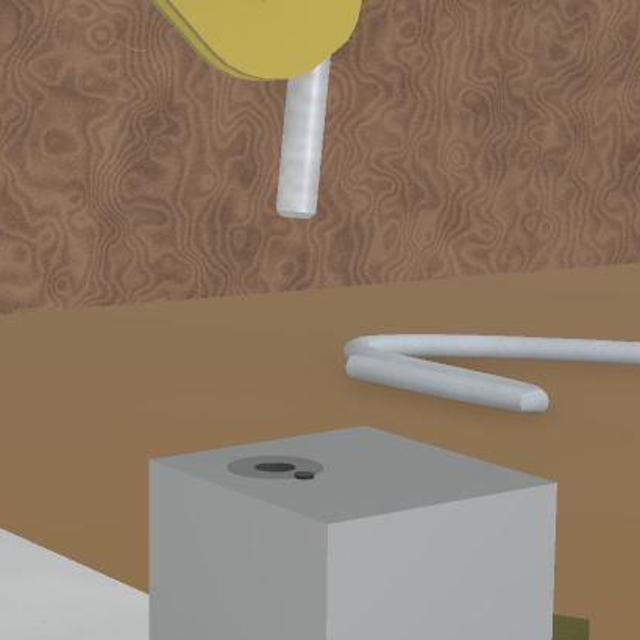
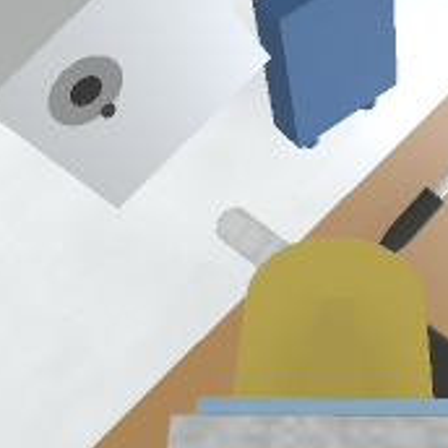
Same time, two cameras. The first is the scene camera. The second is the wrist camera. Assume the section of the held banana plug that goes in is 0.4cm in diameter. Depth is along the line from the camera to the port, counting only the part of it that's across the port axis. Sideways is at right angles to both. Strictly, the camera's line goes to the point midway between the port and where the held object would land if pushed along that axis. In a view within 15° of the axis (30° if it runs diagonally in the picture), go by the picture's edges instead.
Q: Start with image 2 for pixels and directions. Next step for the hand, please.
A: Tilt the held banana plug's tail end 7° left and 2° away from the camera, pivoting on its tip. Shift the held banana plug 1.6 mm left and 0.9 mm toward the camera. Then guide it straight in.
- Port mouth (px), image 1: (275, 467)
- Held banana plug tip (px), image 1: (295, 217)
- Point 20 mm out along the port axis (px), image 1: (276, 274)
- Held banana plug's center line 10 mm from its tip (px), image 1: (304, 117)
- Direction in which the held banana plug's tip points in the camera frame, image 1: [-0.08, 0.99, 0.11]
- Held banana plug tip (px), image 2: (227, 220)
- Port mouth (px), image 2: (86, 91)
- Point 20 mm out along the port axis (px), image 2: (182, 194)
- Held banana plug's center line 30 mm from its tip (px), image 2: (434, 379)
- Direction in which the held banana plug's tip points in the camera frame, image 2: [-0.71, -0.50, 0.50]
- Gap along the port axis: 25.8 mm
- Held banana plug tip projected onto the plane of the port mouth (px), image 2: (99, 85)
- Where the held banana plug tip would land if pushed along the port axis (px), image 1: (293, 467)

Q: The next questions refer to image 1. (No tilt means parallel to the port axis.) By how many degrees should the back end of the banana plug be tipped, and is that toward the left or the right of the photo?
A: 5°, toward the left.
